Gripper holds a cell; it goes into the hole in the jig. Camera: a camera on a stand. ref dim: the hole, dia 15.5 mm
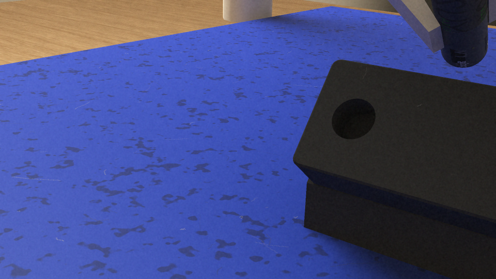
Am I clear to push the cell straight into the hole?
No. Tilt the cell's rear end 10° away from the camera, pivoting on its tip. Move the cell 41.7 mm left and 3.3 mm toward the camera. Then push it straight in.
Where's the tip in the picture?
(464, 47)
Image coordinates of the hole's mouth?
(353, 118)
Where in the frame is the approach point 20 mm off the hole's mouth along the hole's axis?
(335, 91)
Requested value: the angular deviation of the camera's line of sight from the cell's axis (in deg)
23
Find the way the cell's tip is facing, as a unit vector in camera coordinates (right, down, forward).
[0.35, 0.26, 0.90]
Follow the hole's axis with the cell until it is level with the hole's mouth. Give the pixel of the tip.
(467, 58)
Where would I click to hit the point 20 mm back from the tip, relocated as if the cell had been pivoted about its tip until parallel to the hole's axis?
(454, 11)
